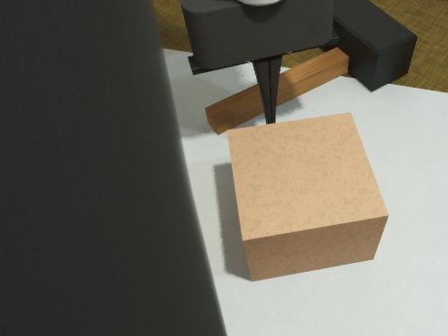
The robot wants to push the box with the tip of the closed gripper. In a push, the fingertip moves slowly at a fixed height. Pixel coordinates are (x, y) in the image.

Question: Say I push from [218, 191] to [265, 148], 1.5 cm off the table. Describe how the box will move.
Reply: It slides, and turns clockwise by about 25° (seen from above).
